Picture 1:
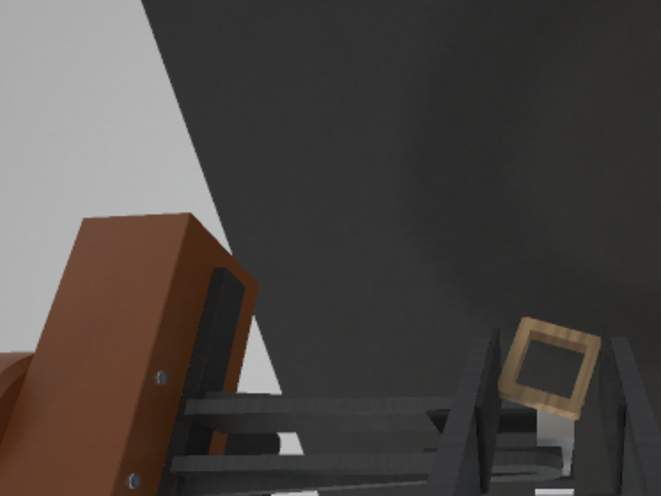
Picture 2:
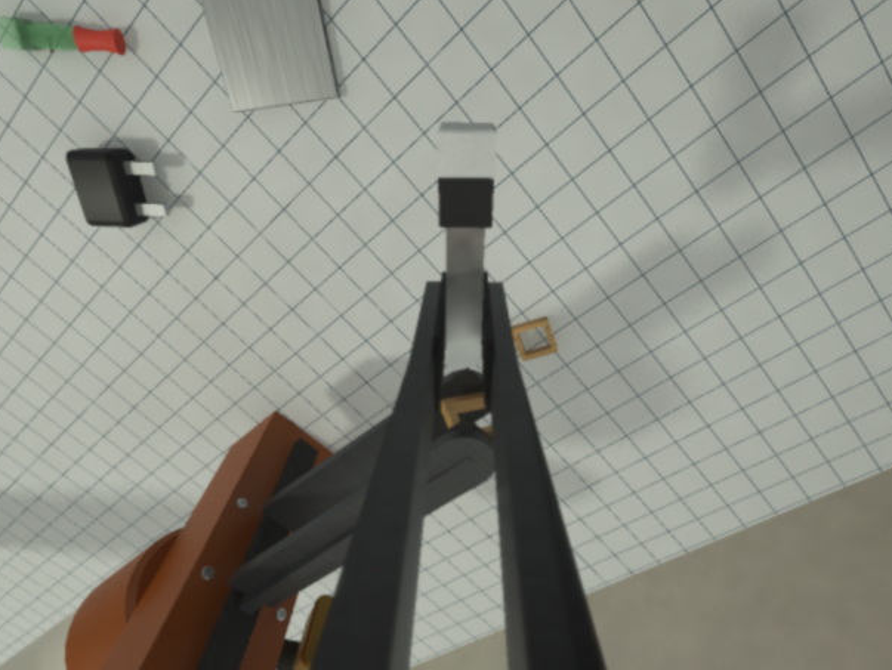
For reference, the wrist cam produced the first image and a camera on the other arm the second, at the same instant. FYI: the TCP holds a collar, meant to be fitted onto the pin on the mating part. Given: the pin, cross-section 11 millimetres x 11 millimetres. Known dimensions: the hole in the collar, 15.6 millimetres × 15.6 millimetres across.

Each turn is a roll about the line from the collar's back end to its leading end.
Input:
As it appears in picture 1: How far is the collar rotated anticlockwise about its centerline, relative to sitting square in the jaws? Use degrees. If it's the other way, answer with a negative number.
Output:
-18

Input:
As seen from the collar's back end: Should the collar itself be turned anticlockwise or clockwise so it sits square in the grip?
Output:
Anticlockwise

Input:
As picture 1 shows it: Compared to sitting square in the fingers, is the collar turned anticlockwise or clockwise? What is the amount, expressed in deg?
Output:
Clockwise, 18°

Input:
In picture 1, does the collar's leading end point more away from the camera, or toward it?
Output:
Away

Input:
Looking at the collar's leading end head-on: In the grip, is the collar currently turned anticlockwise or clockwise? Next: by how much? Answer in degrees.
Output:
Anticlockwise, 18°
